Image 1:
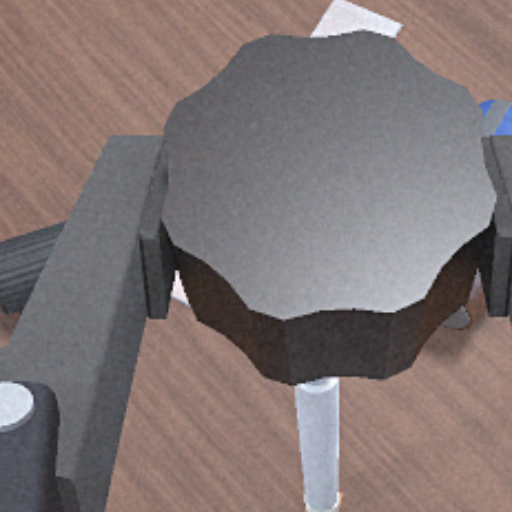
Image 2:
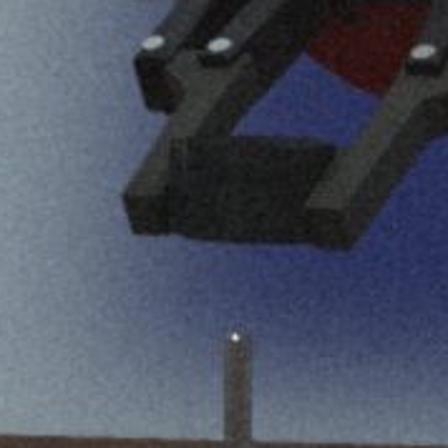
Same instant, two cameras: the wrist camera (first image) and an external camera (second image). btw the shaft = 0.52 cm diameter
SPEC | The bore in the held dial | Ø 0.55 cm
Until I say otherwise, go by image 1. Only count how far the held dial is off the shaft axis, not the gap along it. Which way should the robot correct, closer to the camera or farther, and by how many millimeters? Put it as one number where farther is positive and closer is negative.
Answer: +9.2 mm

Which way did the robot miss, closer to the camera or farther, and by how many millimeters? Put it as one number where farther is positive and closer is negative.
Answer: -9.2 mm

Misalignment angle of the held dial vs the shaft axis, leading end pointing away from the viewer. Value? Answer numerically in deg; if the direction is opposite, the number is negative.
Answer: +2

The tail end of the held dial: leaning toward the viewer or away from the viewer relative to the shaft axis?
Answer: toward

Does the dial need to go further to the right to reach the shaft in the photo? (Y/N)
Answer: N

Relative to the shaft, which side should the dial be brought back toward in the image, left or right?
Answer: Left
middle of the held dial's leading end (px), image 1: (327, 249)
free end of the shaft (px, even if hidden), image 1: (311, 250)
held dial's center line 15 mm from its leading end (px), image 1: (326, 176)
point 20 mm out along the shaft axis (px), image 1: (307, 160)
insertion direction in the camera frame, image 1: [-0.05, 0.56, 0.83]
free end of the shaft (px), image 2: (238, 334)
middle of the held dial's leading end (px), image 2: (250, 234)
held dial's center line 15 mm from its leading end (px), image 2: (252, 155)
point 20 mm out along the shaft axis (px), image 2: (238, 227)
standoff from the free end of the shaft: 17.3 mm
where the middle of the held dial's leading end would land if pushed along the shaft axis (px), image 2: (250, 325)
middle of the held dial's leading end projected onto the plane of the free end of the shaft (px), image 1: (328, 318)
